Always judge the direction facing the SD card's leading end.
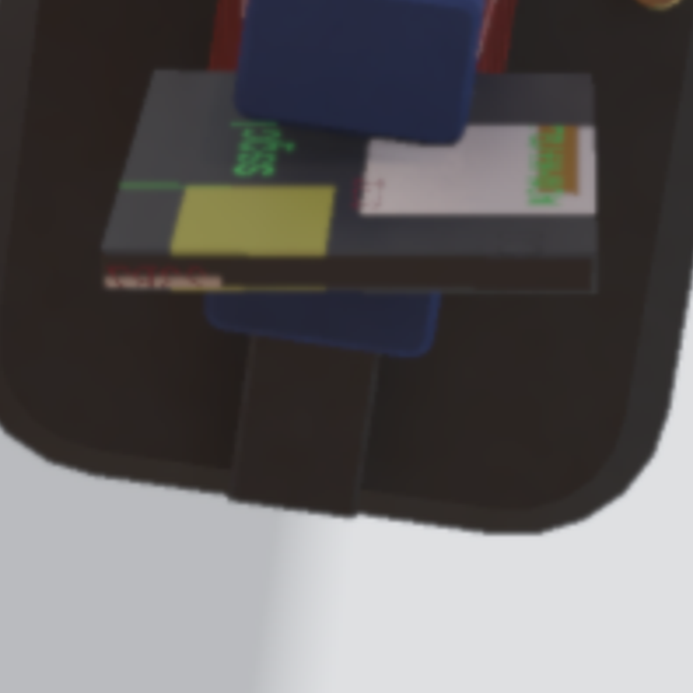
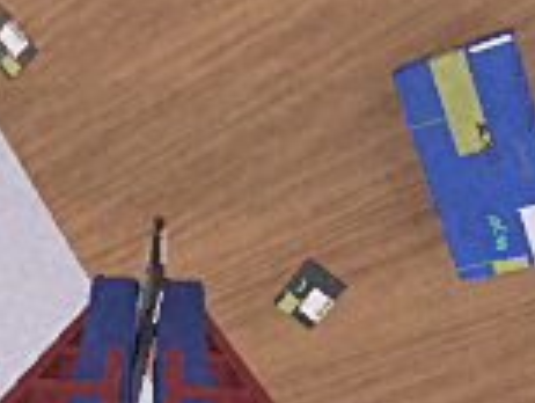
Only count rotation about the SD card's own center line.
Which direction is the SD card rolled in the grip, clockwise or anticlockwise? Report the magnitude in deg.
8 degrees anticlockwise
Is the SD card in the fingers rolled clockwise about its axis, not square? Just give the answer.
no
